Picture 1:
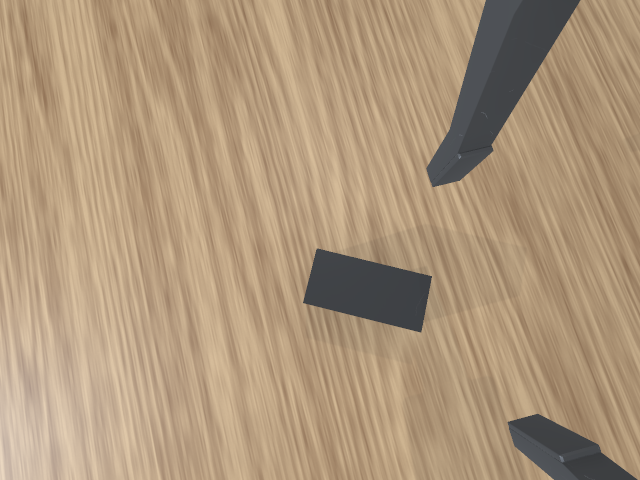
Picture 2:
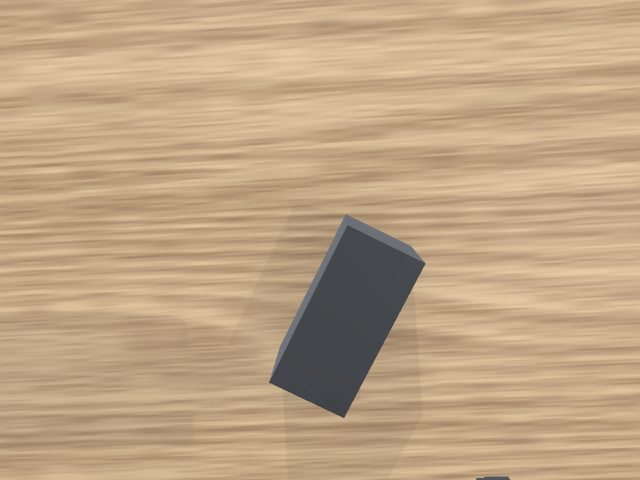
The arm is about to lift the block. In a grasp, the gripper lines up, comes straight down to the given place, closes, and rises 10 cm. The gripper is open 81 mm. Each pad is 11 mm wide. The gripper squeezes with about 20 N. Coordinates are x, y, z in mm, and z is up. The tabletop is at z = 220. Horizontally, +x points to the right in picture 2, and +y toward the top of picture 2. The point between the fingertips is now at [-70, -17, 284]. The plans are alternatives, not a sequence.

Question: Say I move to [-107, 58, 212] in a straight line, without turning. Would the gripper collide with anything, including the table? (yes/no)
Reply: yes

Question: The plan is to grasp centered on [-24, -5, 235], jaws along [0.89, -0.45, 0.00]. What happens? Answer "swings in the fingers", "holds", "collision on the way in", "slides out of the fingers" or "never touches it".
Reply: collision on the way in

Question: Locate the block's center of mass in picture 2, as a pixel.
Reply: [344, 309]
